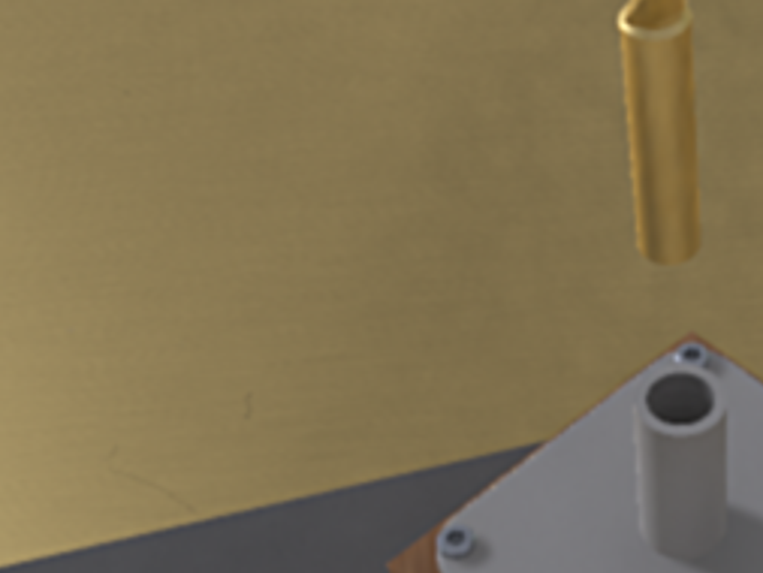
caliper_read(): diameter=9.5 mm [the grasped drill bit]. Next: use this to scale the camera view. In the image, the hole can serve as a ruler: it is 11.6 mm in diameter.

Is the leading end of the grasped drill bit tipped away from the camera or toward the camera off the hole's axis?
away
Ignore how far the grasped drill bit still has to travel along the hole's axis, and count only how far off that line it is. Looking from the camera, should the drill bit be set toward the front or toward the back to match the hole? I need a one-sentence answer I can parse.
It should be set toward the back.
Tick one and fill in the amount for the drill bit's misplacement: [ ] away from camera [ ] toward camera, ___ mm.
Toward camera, 1.0 mm
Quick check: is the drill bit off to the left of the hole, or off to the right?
It's off to the left.
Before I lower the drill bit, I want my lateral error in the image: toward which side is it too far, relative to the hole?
The left.
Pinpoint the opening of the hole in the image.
(680, 398)
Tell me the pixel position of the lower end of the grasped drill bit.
(669, 246)
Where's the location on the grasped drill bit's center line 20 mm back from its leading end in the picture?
(663, 150)
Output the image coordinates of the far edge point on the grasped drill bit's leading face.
(669, 228)
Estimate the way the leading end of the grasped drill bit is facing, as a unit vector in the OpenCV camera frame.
[0.07, 0.69, 0.73]
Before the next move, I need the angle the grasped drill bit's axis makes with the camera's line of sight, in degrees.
43
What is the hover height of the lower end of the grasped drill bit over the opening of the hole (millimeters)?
36.6
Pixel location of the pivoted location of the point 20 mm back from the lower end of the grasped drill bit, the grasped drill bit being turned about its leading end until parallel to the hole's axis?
(667, 146)
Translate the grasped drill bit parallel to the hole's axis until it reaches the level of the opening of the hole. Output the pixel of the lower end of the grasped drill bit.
(673, 403)
